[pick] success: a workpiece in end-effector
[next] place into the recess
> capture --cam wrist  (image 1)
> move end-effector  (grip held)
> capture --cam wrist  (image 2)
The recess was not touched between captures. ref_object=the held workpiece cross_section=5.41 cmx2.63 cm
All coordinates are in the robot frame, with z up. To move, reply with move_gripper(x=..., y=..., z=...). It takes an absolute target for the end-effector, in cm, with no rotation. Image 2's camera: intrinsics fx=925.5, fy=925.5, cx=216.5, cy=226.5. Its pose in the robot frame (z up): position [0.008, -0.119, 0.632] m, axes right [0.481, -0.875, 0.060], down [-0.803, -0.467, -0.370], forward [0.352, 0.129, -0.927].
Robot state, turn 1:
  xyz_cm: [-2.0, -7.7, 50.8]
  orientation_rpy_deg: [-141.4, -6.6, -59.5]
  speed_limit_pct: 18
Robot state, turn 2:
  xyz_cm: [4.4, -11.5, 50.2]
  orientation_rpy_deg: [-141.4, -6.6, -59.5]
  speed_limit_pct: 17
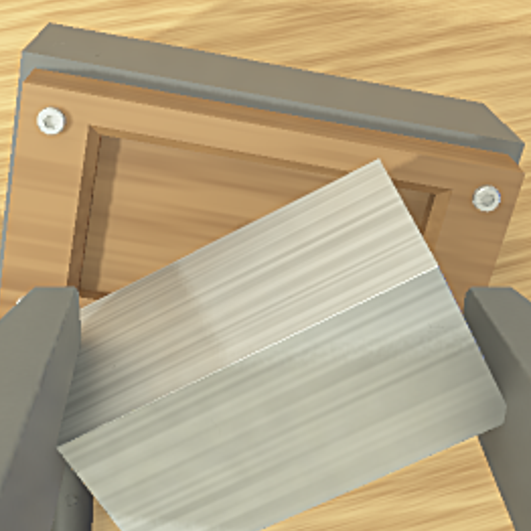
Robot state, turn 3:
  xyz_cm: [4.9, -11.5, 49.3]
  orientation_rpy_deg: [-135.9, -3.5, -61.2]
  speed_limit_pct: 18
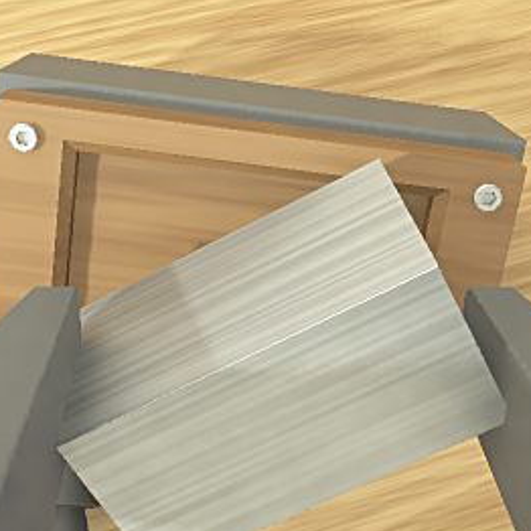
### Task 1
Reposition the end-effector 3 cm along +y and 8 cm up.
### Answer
move_gripper(x=4.9, y=-8.5, z=57.3)

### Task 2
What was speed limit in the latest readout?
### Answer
18%
